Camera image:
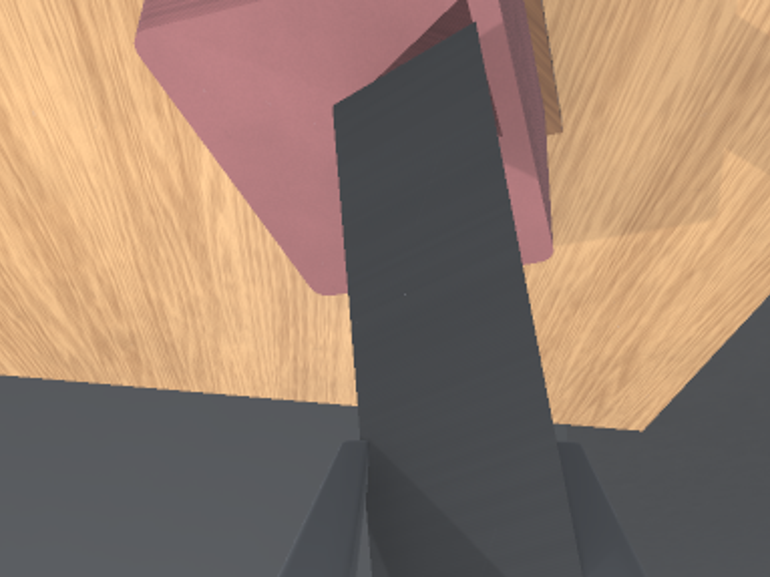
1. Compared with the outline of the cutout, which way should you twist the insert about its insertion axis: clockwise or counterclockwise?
Twist it counterclockwise.
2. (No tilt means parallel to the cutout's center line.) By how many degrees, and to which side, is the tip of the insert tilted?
7° to the left
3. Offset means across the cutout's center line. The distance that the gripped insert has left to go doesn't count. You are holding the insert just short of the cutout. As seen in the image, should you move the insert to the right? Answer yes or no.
Yes
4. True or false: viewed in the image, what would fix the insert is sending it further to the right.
True
